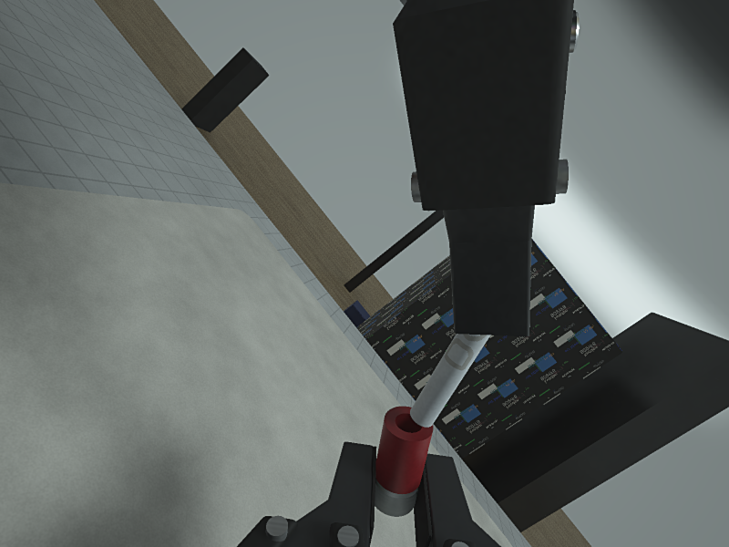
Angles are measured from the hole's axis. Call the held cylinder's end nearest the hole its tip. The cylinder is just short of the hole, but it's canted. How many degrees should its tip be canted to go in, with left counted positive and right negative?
-15°
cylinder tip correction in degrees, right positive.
15
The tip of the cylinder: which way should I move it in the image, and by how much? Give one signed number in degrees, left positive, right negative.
-15°
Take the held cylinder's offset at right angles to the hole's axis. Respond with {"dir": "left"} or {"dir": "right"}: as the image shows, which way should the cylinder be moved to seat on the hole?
{"dir": "left"}
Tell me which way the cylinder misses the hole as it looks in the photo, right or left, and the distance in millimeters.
Right, 3 millimeters
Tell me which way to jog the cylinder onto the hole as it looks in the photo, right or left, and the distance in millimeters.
Left, 3 millimeters
